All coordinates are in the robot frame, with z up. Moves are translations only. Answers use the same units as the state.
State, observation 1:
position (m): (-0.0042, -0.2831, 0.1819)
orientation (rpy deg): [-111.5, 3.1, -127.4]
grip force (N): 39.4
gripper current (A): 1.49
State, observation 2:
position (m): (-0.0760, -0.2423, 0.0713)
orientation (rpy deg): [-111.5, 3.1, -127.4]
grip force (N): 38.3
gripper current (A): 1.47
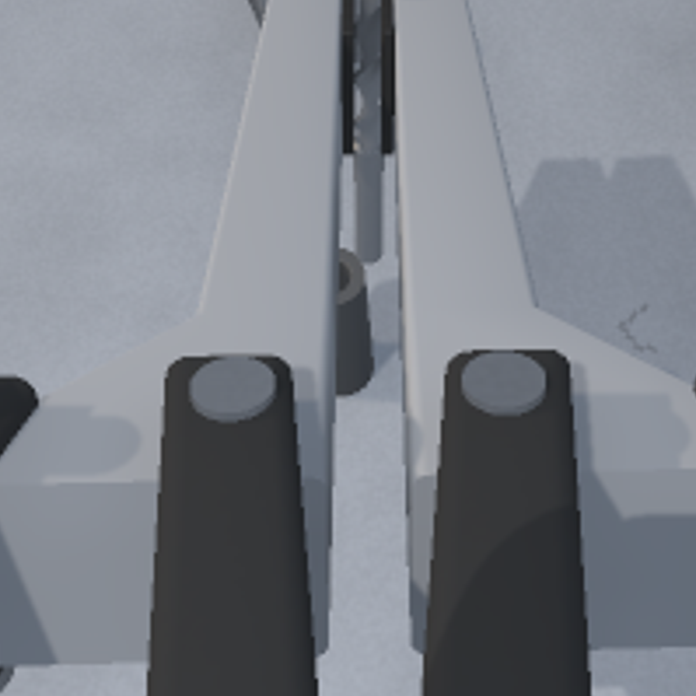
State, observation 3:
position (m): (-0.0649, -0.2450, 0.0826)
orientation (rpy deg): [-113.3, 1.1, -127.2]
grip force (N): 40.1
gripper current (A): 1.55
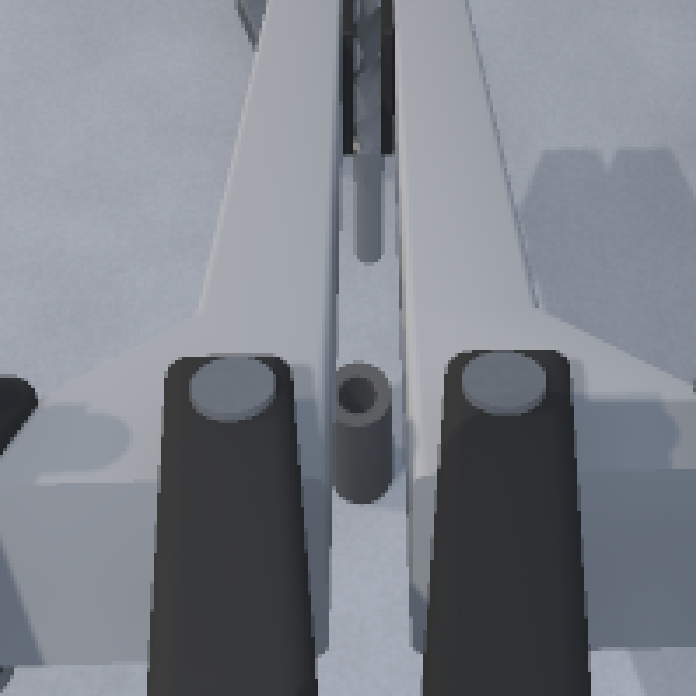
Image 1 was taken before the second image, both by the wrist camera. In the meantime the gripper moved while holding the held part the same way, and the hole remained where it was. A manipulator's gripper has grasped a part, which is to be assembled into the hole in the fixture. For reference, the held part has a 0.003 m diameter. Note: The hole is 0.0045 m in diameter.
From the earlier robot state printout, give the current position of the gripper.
(-0.0649, -0.2450, 0.0826)
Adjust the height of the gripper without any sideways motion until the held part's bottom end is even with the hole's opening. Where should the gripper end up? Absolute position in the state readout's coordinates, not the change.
(-0.0649, -0.2450, 0.0581)
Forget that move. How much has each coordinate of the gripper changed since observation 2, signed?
(0.0111, -0.0027, 0.0113)
